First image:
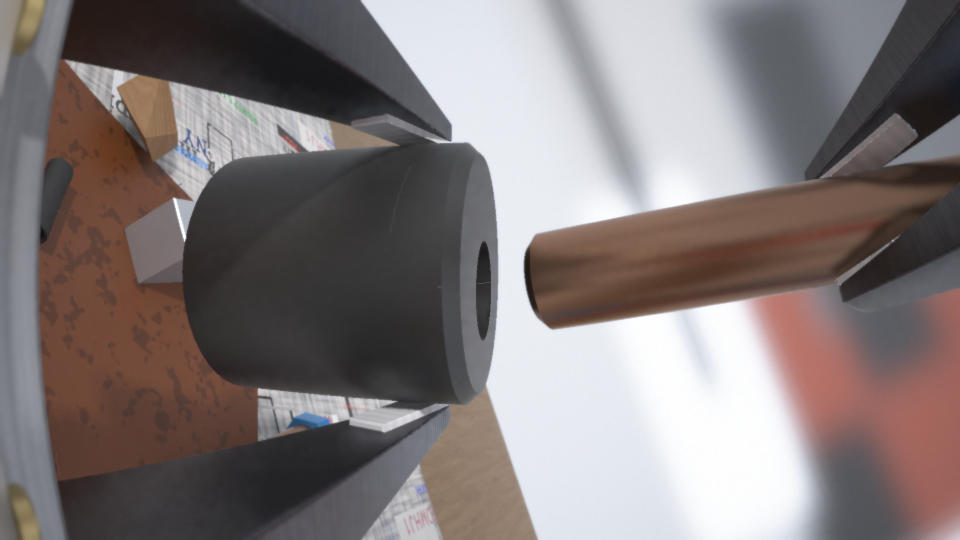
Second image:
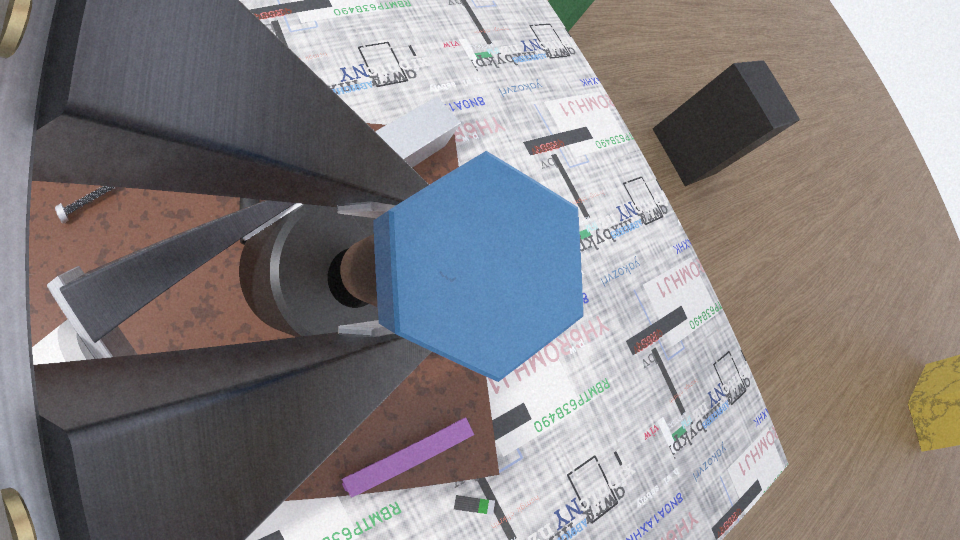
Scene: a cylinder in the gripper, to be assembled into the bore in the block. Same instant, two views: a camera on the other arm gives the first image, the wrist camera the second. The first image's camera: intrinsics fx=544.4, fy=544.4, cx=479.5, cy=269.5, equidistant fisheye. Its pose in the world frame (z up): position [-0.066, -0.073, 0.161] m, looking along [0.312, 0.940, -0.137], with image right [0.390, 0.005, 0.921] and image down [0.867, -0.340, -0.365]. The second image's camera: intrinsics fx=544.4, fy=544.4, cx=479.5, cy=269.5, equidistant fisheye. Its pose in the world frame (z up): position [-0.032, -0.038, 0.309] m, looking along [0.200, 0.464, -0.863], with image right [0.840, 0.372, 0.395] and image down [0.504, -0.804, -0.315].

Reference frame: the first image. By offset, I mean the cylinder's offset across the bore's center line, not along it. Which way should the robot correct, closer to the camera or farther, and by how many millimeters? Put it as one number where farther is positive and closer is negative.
-1.8 mm
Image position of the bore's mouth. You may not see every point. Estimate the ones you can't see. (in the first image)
[484, 290]
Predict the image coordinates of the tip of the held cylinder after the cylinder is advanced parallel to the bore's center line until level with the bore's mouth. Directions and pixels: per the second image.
[357, 270]
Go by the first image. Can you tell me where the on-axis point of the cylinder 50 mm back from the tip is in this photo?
[796, 237]
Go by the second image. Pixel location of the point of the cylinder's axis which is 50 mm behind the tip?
[401, 269]
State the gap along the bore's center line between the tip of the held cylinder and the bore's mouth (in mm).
10.2 mm
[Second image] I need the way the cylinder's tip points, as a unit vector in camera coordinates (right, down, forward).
[-0.33, 0.00, 0.94]
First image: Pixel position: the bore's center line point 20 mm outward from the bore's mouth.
[588, 291]
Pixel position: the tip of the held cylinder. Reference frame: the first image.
[537, 282]
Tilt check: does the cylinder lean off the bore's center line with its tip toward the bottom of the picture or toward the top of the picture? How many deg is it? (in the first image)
Down, 9°
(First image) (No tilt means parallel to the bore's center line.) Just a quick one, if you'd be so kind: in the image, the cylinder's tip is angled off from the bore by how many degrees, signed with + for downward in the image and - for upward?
+9°
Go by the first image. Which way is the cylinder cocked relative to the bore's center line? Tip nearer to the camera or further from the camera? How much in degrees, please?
Further, 15°
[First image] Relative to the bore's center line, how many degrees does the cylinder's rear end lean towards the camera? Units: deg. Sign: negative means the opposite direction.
15
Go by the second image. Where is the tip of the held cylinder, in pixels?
[370, 270]
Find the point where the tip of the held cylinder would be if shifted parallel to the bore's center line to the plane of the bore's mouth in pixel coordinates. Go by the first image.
[485, 282]
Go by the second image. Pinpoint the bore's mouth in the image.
[355, 277]
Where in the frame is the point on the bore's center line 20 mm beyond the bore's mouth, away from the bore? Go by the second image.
[383, 278]
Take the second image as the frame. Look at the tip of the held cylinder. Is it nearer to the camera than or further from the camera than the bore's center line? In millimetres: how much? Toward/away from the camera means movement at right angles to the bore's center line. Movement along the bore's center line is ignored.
Further, 0.6 mm
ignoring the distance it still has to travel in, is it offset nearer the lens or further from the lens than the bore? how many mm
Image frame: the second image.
further from the lens, 0.6 mm
